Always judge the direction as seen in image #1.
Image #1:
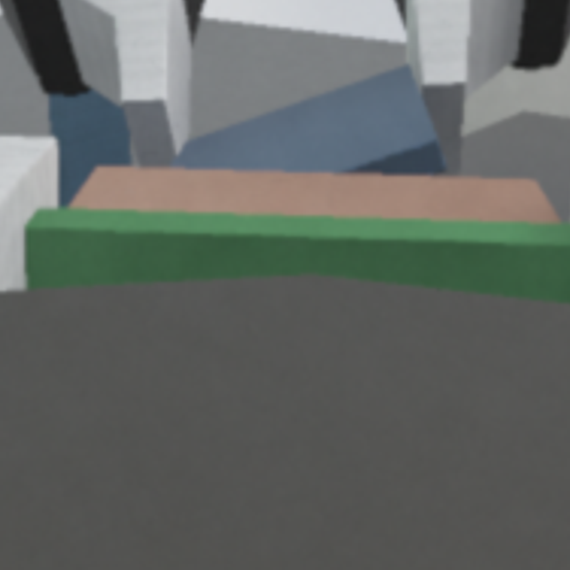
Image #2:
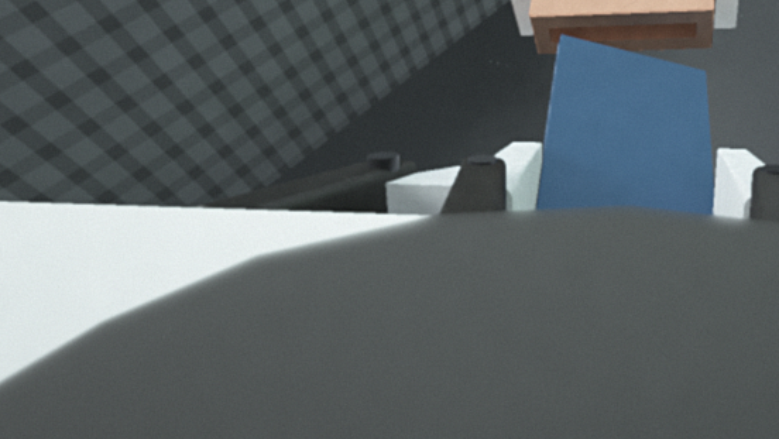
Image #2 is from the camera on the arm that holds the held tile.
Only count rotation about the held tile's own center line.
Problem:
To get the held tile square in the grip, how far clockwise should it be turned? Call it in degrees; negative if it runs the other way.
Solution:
16
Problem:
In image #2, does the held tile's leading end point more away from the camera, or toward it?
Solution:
Away
